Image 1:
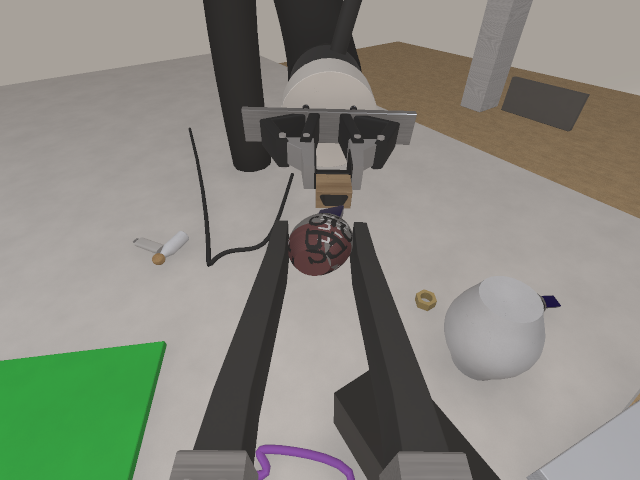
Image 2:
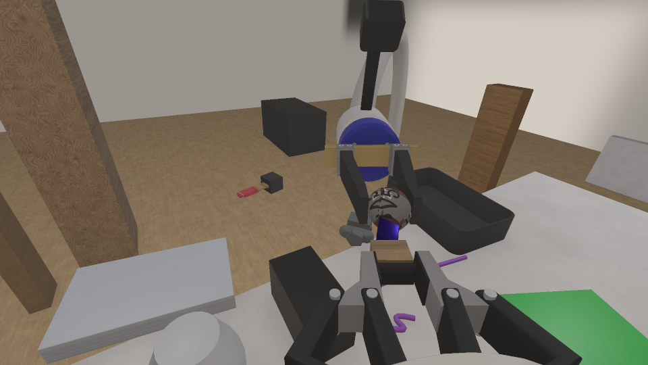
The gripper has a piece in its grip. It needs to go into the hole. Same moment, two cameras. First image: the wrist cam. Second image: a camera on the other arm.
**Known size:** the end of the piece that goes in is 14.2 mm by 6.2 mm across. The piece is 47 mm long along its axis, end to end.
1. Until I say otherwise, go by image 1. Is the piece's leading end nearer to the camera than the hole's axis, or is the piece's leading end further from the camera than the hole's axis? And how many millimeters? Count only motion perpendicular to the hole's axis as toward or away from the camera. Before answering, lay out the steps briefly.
Image 1: tip at (333, 212), hole at (333, 200)
Image 2: tip at (385, 242), hole at (387, 247)
Let g be the gap along the axis, d the offset away from image 1's camera, and s the offset to the right in image 1
s ≈ -0.7 mm
In image 1 it looks 6.3 mm out along the axis: 0.62 g + 0.79 d = 6.3
In image 2 it looks 3.2 mm out along the axis: 0.65 g - 0.7 d + 0.3 s = 3.2
Solving: g = 7.5 mm, d = 2.1 mm
Answer: Further, 2.1 mm
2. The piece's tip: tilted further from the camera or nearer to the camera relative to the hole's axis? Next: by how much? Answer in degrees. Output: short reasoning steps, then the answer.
Tip at (333, 212)
30 mm back along its center line: (321, 241)
If it were straight, that would be at (335, 252)
The difference has a component of 9.2 px nearer to the camera
At about 1.46 px/mm, that's 9.2 / 1.46 = 6.3 mm
Its back end leans asin(6.3 / 30) = 12° that way, so its tip points further from the camera
Answer: Further, 12 degrees
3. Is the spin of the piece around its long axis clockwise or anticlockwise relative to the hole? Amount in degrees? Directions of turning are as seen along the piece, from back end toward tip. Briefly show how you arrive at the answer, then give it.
Across its tip, its midline runs from (322, 214) to (344, 209)
Matched to the hole, that would run from (321, 210) to (345, 214)
So it's rolled about 23° anticlockwise
Answer: Anticlockwise, 23 degrees
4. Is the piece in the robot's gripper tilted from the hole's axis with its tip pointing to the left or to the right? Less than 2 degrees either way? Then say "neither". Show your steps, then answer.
Tip at (333, 212)
30 mm back along its center line: (321, 241)
If it were straight, that would be at (335, 252)
The difference has a component of 13.9 px to the left
At about 2.1 px/mm, that's 13.9 / 2.1 = 6.6 mm
Its back end leans asin(6.6 / 30) = 13° that way, so its tip points to the right
Answer: Right
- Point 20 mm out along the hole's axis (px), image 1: (335, 224)
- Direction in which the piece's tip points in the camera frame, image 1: [0.23, -0.54, 0.81]
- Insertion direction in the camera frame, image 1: [-0.01, -0.71, 0.71]
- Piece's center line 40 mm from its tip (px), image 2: (389, 200)
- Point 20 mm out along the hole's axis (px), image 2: (381, 227)
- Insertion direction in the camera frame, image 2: [-0.02, 0.43, -0.90]
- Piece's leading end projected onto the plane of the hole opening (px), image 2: (387, 250)
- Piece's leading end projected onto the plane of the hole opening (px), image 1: (332, 203)
